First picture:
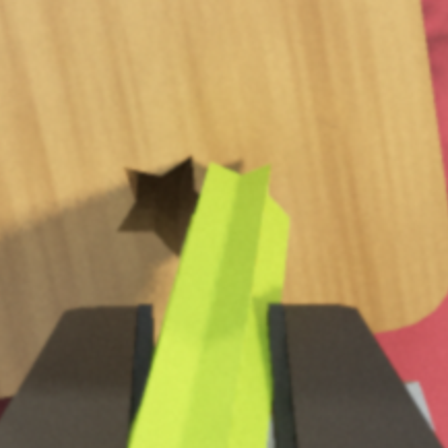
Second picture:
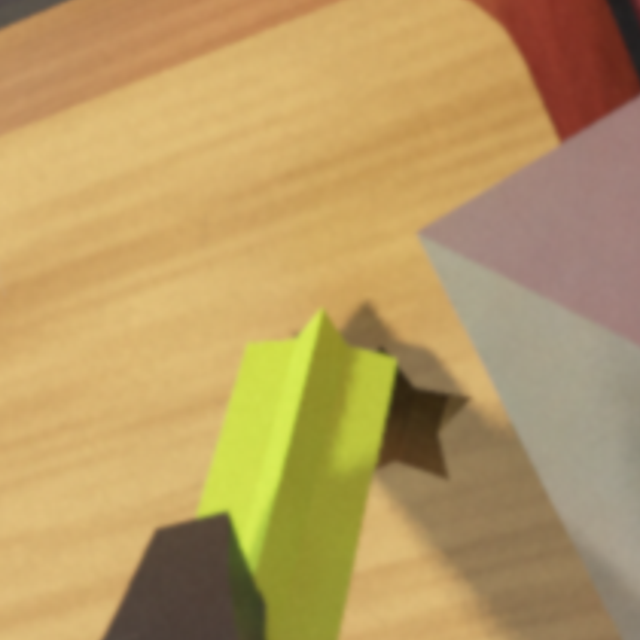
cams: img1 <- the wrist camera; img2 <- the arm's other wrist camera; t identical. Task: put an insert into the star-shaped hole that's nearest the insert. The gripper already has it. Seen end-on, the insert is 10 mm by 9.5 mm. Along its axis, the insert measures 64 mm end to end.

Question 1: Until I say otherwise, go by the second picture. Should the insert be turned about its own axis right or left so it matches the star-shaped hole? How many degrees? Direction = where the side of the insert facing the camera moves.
Left, 10°
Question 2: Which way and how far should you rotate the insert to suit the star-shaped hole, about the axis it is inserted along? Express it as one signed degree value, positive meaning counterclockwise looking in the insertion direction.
+10°
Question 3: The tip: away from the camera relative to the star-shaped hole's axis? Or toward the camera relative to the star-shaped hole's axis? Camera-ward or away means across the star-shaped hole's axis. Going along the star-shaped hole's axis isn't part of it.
Toward
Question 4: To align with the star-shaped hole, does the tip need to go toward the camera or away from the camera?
Away
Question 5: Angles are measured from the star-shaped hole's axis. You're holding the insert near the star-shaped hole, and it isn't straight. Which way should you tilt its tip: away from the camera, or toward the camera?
away
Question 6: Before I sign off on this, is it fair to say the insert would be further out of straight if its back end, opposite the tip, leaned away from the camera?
Yes
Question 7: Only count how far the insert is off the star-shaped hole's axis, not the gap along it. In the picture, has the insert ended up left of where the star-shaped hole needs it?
Yes
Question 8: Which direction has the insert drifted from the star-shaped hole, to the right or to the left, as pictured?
It has drifted to the left.
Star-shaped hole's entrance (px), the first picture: (167, 205)
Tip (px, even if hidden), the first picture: (241, 199)
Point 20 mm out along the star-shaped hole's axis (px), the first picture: (164, 277)
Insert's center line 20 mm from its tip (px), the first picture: (226, 276)
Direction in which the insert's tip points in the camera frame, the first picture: [0.11, -0.34, 0.93]
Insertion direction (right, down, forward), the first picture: [0.00, -0.33, 0.94]
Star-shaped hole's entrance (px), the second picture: (390, 421)
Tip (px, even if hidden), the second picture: (322, 364)
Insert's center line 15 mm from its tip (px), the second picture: (286, 511)
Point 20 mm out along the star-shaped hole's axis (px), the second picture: (338, 594)
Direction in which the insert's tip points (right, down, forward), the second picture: [0.19, -0.65, 0.74]
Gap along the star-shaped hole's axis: 4.3 mm
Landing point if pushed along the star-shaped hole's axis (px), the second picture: (334, 331)
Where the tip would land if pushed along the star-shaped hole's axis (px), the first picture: (239, 186)
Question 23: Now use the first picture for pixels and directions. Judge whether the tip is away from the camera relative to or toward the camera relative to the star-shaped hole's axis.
Toward
